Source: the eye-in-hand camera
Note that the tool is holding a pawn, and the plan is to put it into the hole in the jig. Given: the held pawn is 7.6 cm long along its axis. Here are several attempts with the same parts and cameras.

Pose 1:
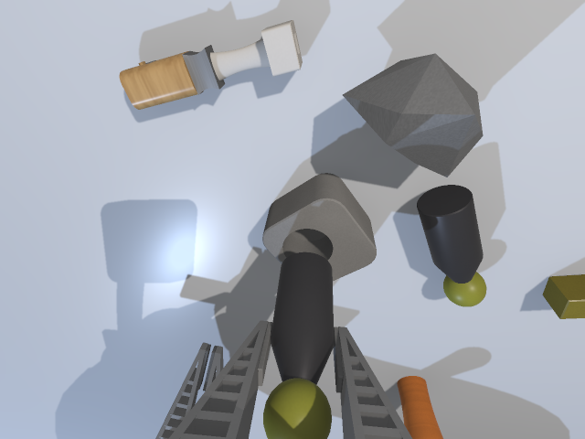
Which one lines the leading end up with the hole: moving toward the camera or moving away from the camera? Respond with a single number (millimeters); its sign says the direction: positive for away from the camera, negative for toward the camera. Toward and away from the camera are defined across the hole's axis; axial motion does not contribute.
-3.9
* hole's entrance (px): (307, 248)

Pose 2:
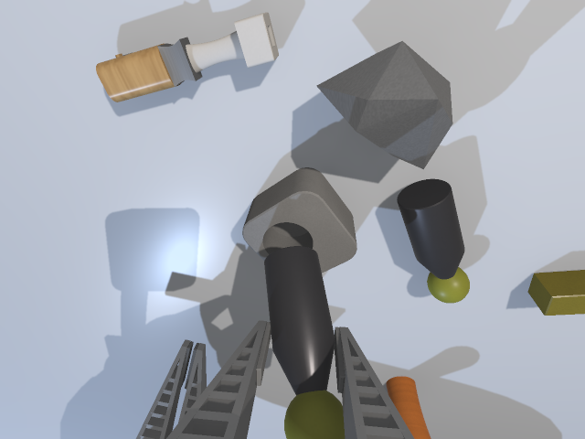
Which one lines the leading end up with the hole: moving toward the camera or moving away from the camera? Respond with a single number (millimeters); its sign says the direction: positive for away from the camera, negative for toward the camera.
2.9
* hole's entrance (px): (287, 243)
